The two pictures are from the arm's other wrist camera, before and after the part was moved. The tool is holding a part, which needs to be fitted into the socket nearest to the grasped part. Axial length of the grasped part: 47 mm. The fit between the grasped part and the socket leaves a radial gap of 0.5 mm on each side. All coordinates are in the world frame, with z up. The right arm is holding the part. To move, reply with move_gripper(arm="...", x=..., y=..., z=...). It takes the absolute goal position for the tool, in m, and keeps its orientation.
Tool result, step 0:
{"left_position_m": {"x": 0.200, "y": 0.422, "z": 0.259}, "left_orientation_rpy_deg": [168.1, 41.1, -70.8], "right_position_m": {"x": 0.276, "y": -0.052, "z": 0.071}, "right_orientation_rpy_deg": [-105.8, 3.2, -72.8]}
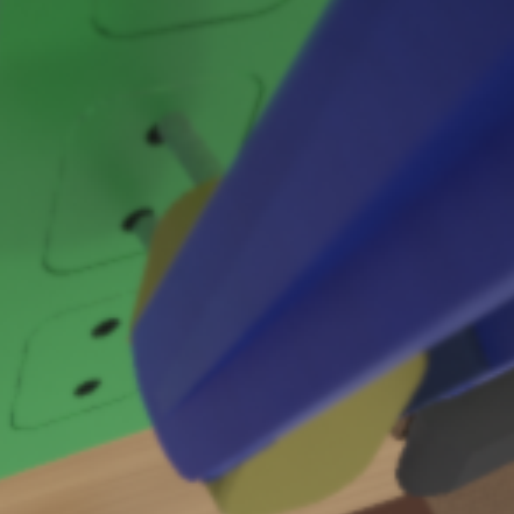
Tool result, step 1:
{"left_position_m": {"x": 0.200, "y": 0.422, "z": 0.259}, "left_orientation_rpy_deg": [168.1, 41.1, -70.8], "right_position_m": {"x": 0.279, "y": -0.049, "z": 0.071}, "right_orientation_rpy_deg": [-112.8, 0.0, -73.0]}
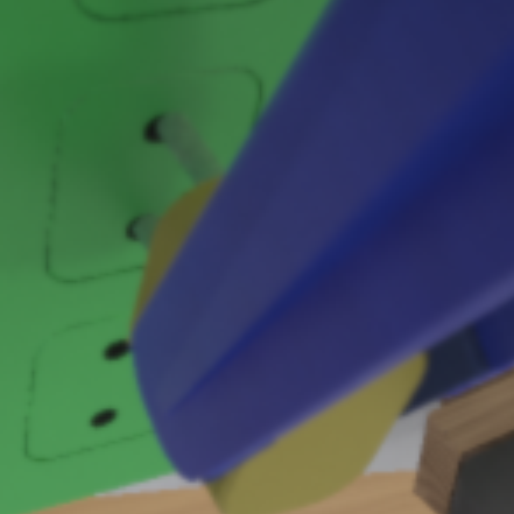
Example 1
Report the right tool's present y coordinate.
-0.049 m
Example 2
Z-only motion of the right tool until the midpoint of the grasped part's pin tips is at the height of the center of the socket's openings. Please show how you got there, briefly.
Now at {"x": 0.279, "y": -0.049, "z": 0.071}
Move by {"x": 0.000, "y": 0.000, "z": -0.001}
x: 0.279 + 0.000 = 0.279
y: -0.049 + 0.000 = -0.049
z: 0.071 - 0.001 = 0.070
Answer: move_gripper(arm="right", x=0.279, y=-0.049, z=0.070)
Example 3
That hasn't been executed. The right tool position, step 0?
{"x": 0.276, "y": -0.052, "z": 0.071}
